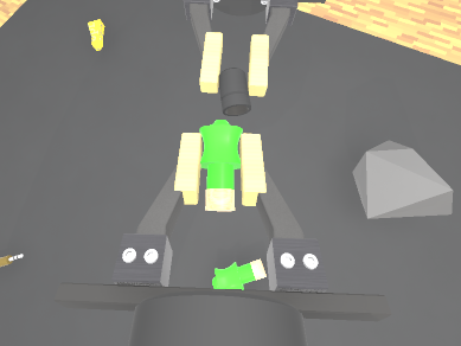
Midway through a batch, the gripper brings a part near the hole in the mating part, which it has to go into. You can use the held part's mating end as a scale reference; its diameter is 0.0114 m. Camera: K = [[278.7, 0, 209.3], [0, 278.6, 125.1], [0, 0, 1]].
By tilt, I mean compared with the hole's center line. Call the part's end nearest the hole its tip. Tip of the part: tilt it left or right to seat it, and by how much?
Left by 8°
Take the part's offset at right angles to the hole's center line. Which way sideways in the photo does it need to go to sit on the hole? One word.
right
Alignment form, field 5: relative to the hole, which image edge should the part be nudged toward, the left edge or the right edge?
Right edge
